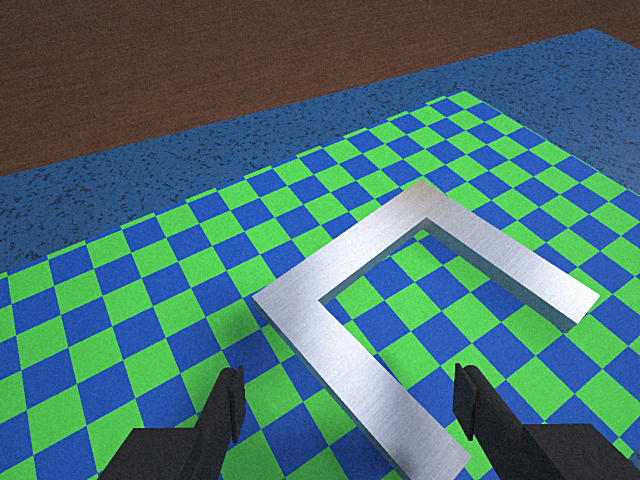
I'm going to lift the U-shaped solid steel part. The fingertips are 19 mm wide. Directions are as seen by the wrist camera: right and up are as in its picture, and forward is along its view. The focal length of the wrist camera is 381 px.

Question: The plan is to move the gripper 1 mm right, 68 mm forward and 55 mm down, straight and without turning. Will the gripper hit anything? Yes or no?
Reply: Yes

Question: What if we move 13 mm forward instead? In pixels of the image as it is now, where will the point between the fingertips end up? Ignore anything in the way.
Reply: (346, 375)

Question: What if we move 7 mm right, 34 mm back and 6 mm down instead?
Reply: (383, 460)

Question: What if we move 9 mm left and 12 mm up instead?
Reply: (324, 355)

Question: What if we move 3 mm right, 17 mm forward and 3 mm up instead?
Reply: (352, 363)
